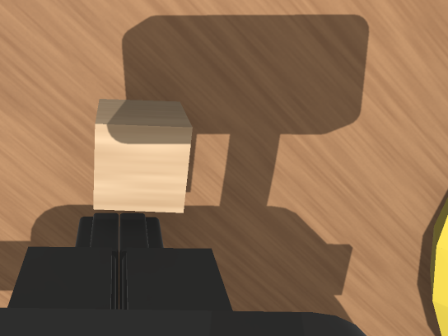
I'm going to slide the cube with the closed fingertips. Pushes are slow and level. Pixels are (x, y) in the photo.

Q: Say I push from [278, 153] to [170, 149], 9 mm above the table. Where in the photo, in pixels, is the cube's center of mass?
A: [138, 152]

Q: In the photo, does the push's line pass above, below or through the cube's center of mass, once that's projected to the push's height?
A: Through it

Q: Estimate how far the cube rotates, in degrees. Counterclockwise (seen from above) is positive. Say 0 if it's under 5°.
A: 0
